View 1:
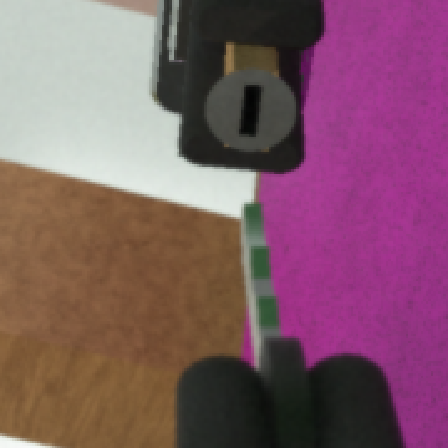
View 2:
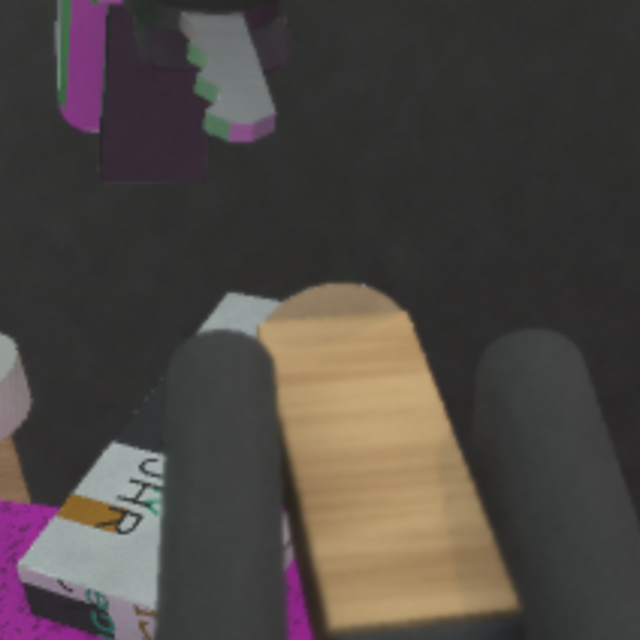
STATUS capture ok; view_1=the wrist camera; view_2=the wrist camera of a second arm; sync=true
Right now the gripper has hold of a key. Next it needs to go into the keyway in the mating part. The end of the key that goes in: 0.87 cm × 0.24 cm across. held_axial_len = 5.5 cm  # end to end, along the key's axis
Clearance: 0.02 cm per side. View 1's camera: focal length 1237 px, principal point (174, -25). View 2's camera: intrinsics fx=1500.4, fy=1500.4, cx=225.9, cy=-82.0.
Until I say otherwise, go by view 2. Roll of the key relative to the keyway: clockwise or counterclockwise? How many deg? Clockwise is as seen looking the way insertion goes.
counterclockwise, 5°
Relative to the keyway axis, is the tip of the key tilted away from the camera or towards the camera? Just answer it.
towards
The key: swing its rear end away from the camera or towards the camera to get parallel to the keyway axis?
towards
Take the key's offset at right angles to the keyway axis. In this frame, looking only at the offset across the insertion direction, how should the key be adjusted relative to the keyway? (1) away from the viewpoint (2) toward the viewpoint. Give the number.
1
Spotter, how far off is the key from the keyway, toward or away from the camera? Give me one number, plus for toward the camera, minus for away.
+1 mm
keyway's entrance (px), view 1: (250, 110)
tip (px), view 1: (250, 216)
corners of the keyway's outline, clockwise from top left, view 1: (244, 83), (262, 85), (256, 136), (238, 135)
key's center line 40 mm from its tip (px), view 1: (280, 429)
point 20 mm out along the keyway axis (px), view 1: (252, 170)
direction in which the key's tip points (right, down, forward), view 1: [-0.02, -0.35, 0.94]
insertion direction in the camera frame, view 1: [0.05, -0.34, 0.94]
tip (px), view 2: (241, 132)
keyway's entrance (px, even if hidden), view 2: (332, 350)
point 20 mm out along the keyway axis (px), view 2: (294, 226)
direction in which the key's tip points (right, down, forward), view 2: [0.12, 0.32, -0.94]
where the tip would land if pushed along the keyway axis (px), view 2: (298, 346)
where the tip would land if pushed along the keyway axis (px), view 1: (248, 92)
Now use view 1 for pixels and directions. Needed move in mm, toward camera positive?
-3 mm
